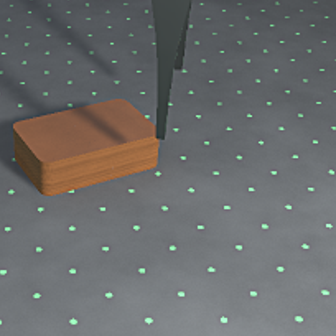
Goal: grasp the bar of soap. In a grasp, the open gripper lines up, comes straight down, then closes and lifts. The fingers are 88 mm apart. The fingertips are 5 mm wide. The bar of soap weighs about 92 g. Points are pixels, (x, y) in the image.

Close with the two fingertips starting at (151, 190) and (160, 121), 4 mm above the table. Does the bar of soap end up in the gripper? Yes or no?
No
